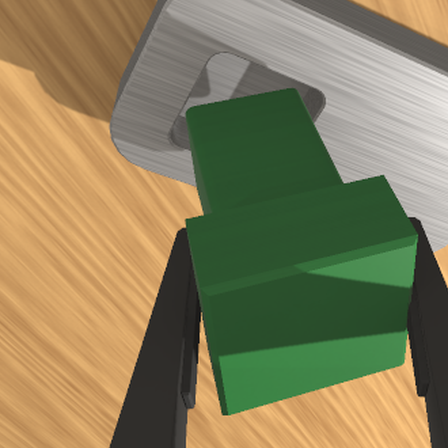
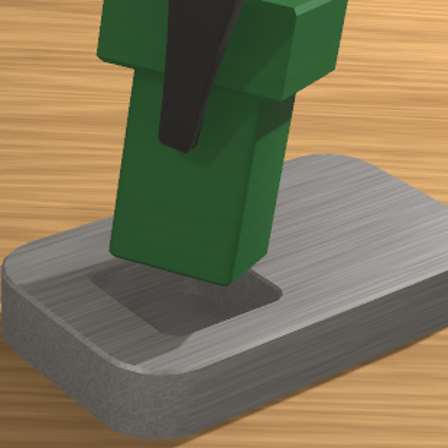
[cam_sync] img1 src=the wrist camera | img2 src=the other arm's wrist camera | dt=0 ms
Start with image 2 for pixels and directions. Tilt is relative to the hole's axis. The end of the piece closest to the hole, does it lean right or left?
It leans left.
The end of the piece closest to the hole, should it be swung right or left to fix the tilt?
It should be swung right.
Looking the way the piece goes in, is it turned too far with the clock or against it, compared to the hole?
Against it
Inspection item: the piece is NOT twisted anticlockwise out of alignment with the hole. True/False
False
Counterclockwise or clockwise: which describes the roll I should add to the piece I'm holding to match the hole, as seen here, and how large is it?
Clockwise, 30°.
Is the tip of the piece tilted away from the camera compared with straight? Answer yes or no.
no
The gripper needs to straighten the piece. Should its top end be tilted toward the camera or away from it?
toward
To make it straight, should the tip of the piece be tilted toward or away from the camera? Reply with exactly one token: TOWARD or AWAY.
AWAY
